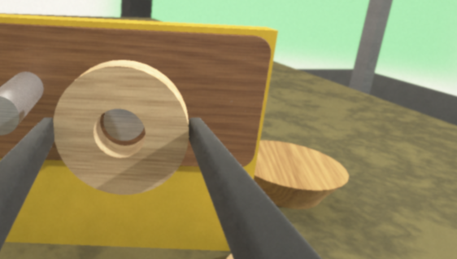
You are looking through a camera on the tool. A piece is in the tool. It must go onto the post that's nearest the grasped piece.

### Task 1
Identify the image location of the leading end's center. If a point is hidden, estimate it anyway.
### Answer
(123, 123)

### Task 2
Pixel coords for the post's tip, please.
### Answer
(124, 121)

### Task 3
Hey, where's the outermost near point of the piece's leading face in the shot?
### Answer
(127, 60)

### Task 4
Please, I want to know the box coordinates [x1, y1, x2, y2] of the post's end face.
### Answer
[103, 101, 145, 140]

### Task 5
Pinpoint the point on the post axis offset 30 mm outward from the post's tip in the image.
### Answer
(122, 153)

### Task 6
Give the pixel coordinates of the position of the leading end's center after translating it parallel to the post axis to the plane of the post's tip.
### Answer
(124, 115)

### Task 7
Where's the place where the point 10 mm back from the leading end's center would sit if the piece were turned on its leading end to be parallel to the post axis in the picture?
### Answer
(123, 133)

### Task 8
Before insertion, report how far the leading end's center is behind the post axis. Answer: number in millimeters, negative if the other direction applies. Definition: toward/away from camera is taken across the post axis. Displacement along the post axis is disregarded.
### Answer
-2.4

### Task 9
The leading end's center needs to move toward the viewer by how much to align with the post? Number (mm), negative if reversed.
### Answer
-2.4

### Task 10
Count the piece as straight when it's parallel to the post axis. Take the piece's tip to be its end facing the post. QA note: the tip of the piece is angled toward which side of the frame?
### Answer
Right

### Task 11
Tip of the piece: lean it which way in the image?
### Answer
Left

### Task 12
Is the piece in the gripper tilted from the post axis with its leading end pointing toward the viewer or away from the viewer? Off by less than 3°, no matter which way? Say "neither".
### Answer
neither
